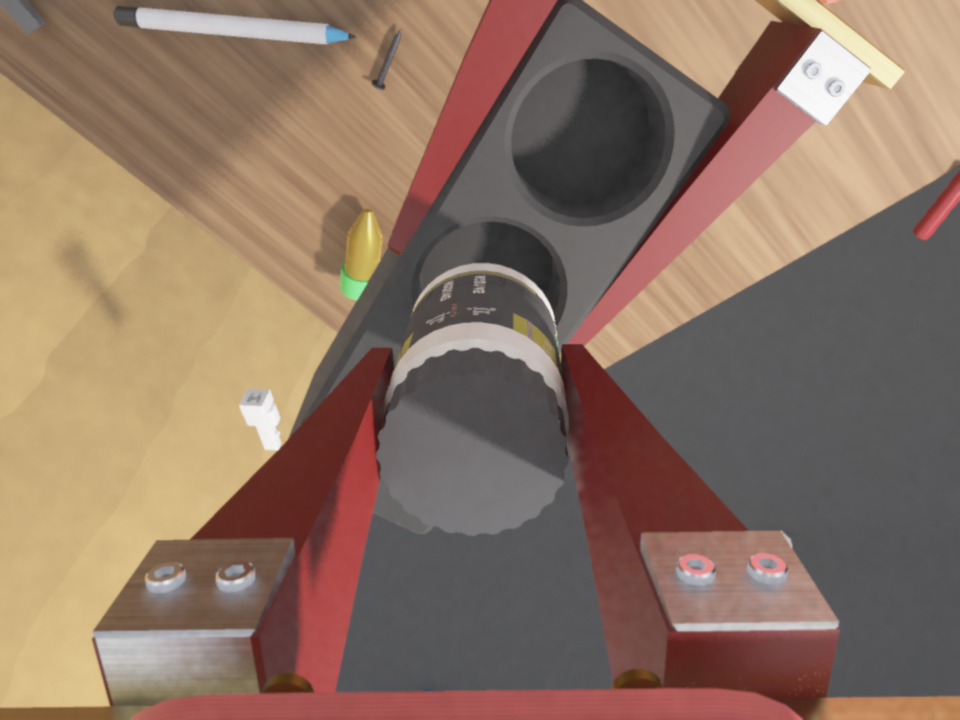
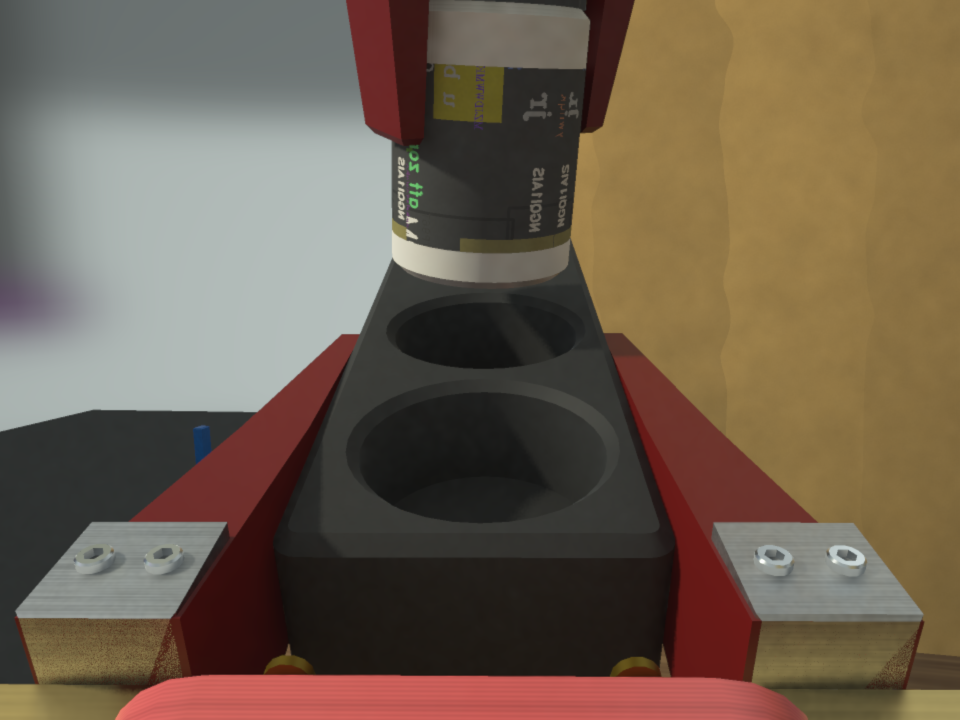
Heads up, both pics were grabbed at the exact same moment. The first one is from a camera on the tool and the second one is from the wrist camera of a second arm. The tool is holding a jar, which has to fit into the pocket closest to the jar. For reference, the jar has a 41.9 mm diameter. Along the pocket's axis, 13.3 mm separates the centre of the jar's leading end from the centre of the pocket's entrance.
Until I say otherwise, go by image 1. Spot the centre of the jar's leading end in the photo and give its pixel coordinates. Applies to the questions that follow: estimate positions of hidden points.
(482, 330)
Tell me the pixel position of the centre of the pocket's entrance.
(489, 293)
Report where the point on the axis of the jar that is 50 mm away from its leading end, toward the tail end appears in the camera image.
(475, 415)
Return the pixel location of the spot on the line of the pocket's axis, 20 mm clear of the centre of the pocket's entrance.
(492, 318)
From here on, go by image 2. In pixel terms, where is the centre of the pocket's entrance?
(485, 326)
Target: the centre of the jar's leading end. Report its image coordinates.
(480, 264)
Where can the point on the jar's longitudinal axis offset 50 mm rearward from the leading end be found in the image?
(489, 37)
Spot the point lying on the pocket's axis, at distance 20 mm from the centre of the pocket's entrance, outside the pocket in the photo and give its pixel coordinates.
(484, 245)
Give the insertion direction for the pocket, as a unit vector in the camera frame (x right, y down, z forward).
[0.01, 0.91, 0.42]
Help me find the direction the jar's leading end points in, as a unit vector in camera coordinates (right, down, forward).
[-0.04, 0.92, 0.39]
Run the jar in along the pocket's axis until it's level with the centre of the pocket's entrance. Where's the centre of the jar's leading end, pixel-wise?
(480, 315)
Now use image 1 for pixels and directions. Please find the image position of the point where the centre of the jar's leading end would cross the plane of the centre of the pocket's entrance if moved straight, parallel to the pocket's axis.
(481, 313)
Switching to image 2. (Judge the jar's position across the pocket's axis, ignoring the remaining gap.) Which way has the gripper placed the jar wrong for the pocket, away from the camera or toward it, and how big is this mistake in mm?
Away from the camera, 7 mm.
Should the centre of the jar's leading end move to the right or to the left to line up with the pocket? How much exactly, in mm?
right, 1 mm
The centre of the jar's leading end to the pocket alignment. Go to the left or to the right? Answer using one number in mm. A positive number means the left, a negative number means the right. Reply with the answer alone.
-1
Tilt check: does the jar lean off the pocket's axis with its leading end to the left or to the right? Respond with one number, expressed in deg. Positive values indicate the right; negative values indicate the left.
-3
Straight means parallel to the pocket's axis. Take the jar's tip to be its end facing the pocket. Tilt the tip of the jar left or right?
Right
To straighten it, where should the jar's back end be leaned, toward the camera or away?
It should be leaned toward the camera.
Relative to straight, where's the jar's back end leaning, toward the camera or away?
It's leaning away from the camera.
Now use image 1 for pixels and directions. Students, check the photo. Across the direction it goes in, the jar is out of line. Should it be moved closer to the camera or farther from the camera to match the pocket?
Closer
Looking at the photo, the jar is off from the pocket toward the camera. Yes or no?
No
